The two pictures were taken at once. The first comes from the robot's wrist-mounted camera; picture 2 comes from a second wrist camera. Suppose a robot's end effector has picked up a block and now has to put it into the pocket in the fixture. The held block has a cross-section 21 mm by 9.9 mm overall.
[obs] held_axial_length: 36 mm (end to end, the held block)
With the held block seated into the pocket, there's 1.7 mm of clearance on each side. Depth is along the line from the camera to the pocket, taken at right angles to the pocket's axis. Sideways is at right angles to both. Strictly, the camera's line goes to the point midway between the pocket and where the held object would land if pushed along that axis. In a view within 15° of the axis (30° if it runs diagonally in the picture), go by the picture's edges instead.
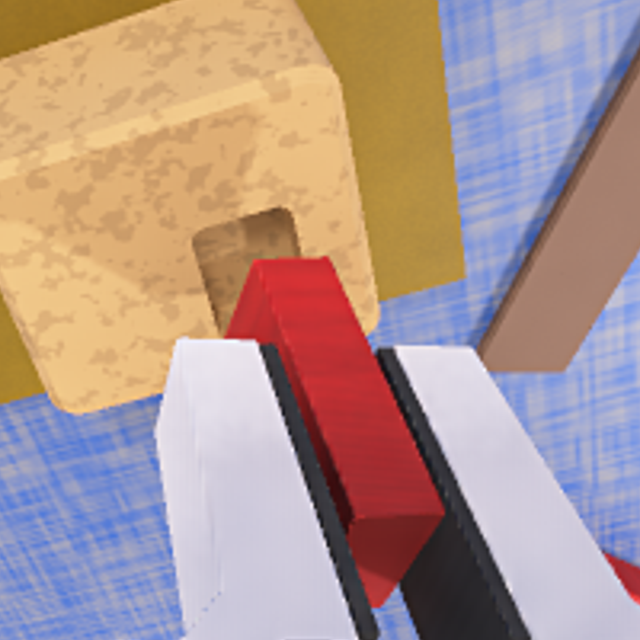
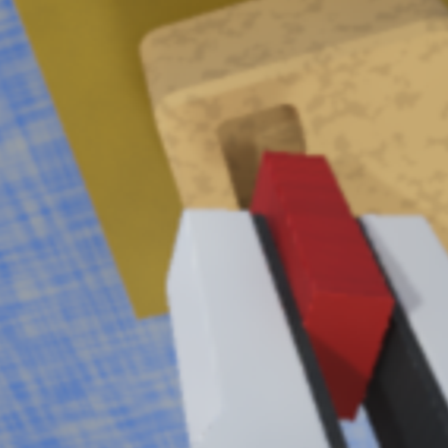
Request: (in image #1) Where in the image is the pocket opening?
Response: [255, 281]
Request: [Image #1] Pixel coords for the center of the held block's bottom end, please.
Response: [269, 312]
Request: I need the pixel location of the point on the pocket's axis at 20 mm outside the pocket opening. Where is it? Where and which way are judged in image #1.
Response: [297, 392]
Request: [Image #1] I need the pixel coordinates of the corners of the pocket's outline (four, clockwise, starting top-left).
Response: [188, 232], [290, 202], [317, 325], [224, 351]
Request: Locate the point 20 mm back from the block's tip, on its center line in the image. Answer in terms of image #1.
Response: [320, 441]
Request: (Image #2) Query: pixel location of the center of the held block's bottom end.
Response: [281, 208]
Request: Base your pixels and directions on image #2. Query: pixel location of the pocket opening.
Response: [269, 169]
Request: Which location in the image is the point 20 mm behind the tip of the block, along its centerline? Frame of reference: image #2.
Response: [308, 283]
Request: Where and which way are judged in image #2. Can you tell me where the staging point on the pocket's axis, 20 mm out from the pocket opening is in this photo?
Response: [298, 247]
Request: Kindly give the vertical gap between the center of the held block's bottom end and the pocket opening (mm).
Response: 7.9 mm
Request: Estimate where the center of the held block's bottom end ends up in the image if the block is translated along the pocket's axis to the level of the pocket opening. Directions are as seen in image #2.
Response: [270, 179]
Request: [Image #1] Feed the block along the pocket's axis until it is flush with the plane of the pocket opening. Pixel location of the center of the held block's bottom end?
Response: [254, 270]
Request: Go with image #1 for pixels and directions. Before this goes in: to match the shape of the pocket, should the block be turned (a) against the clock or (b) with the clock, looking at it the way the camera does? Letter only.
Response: a
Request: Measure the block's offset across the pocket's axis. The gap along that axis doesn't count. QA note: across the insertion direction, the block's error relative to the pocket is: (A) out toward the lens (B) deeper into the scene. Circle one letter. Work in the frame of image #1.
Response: A
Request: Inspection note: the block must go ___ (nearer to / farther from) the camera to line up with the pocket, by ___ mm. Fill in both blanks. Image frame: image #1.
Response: Farther from, 2.0 mm
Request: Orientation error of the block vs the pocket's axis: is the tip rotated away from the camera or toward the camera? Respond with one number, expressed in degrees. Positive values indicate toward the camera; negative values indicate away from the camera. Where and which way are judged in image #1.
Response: 6
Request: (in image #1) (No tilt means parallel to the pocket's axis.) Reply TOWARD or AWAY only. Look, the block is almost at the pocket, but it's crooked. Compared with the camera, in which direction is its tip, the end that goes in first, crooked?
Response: TOWARD
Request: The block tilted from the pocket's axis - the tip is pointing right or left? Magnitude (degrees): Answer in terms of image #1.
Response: Left, 1°
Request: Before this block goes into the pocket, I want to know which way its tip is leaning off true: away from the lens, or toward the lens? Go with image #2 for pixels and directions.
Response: Away from the lens
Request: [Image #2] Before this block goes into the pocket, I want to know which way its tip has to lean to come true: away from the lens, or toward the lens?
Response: Toward the lens
